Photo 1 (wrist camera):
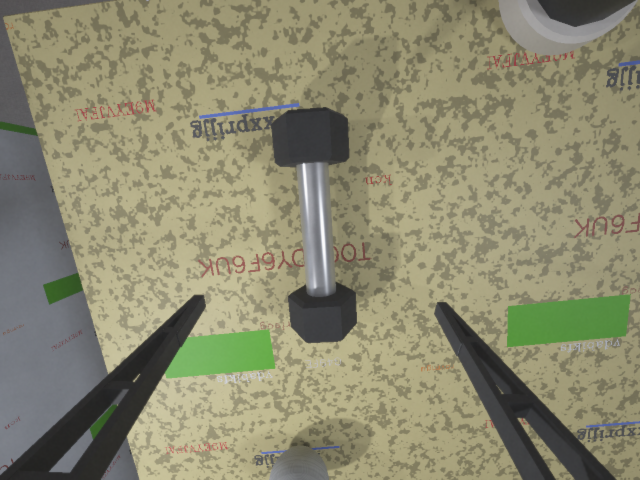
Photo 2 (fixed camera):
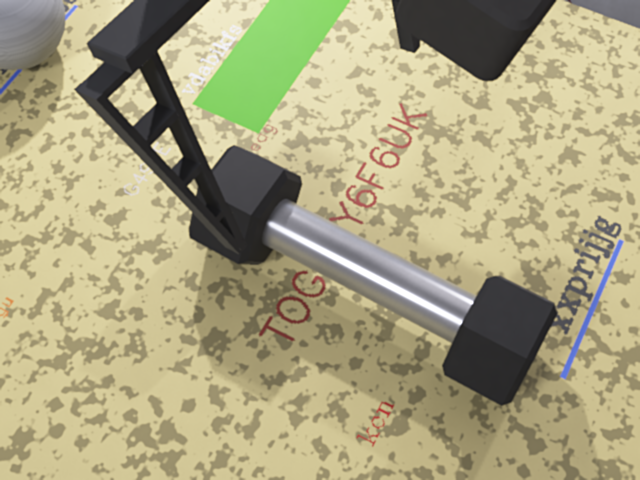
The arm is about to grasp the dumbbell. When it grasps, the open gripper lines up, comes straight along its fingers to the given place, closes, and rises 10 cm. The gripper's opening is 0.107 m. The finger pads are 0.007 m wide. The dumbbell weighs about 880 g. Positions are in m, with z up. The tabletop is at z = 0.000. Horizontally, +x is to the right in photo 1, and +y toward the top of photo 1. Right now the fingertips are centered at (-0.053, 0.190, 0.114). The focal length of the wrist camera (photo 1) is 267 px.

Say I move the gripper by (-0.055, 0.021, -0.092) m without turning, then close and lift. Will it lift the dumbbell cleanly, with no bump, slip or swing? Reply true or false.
false

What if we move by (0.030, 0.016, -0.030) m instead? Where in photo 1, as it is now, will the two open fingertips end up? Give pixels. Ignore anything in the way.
(278, 252) and (469, 258)

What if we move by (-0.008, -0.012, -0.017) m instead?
(205, 309) and (404, 315)

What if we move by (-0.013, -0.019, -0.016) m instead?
(197, 321) and (396, 327)

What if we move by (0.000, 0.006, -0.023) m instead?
(222, 273) and (418, 279)

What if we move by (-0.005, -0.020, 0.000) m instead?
(197, 340) and (420, 347)

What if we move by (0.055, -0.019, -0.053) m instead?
(322, 294) and (482, 299)

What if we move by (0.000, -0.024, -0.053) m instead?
(242, 301) and (399, 306)

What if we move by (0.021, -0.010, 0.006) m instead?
(248, 326) and (487, 334)
